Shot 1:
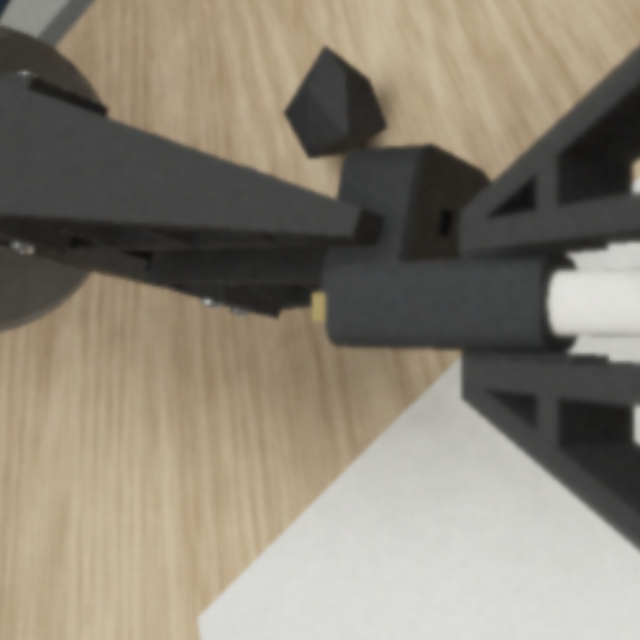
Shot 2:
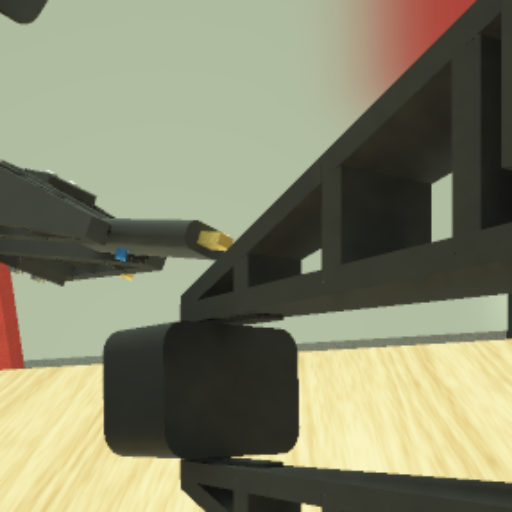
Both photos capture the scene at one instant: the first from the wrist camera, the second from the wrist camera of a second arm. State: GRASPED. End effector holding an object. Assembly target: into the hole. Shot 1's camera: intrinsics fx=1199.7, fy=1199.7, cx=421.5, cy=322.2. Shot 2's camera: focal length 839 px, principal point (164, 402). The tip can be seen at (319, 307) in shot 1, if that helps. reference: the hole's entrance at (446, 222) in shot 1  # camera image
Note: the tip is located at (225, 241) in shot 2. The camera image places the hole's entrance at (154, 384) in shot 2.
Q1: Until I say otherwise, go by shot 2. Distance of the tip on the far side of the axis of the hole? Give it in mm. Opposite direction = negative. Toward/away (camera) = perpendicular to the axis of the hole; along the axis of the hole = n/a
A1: 24.6
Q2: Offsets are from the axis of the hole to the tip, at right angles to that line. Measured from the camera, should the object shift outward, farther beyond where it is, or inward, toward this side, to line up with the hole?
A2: Inward
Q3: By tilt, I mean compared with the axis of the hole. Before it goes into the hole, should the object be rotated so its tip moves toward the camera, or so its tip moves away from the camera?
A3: It should be rotated so its tip moves away from the camera.
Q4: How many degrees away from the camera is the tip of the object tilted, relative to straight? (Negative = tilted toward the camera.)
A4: -3°
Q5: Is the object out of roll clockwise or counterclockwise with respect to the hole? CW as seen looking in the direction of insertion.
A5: counterclockwise
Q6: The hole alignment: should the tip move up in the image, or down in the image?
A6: down
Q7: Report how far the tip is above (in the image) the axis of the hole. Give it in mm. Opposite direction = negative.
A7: 22.5
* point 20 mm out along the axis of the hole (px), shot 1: (554, 220)
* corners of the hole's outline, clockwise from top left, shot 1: (443, 207), (453, 212), (449, 237), (439, 232)
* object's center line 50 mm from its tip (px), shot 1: (595, 302)
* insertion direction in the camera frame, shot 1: [-0.77, -0.04, 0.63]
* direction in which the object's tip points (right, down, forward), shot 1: [-0.63, 0.00, 0.78]
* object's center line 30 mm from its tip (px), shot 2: (130, 237)
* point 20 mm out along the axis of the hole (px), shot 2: (88, 389)
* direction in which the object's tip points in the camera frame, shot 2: [0.62, 0.18, -0.77]
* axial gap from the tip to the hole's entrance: 3.0 mm
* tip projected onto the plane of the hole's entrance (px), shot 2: (236, 238)
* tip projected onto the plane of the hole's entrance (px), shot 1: (303, 306)
